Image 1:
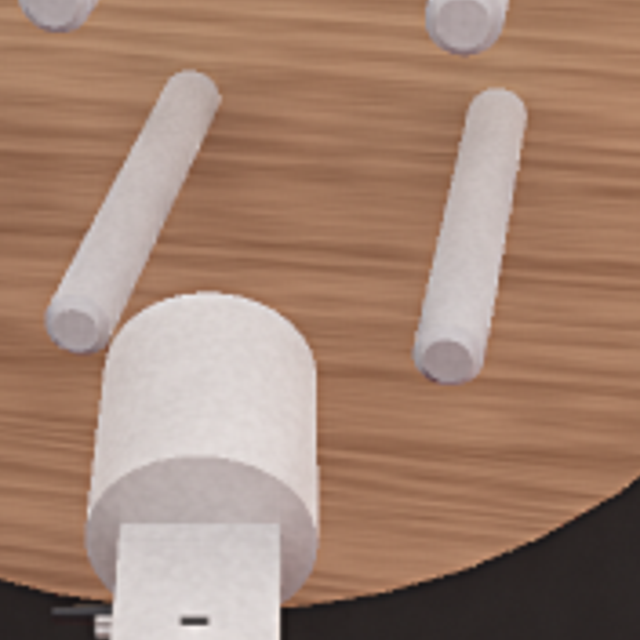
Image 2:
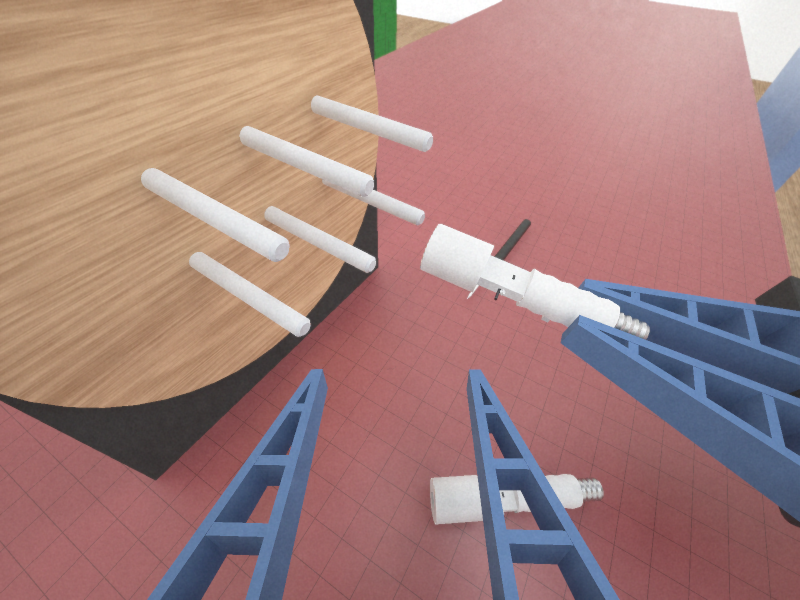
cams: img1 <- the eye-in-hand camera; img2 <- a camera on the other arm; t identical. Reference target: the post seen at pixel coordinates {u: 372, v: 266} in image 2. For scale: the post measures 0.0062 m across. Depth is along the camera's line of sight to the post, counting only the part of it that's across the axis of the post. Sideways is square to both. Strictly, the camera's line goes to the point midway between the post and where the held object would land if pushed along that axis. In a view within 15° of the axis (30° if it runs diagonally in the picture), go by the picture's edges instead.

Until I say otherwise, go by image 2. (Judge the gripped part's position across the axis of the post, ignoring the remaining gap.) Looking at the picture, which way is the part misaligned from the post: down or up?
Up
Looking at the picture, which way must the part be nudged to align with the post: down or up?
Down
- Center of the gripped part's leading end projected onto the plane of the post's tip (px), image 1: (242,292)
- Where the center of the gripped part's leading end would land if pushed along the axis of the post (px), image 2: (397,231)
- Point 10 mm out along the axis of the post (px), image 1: (46,389)
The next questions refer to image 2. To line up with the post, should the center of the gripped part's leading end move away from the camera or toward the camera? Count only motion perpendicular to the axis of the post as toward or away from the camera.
Toward
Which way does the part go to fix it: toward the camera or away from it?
Toward the camera, 6.5 mm.
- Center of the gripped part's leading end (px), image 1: (210,376)
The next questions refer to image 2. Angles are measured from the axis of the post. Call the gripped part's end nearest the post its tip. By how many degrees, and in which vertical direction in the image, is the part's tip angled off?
2.3° down
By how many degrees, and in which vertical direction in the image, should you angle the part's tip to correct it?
2.3° up
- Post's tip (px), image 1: (75,330)
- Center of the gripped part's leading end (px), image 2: (430,246)
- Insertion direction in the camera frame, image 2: [-0.83, -0.45, 0.34]
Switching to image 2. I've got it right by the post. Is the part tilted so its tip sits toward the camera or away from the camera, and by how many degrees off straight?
Tip toward the camera, 11.2°
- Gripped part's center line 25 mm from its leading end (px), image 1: (198,592)
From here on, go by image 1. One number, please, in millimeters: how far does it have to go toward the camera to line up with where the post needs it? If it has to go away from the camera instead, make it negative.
-10.8 mm
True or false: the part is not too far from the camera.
True
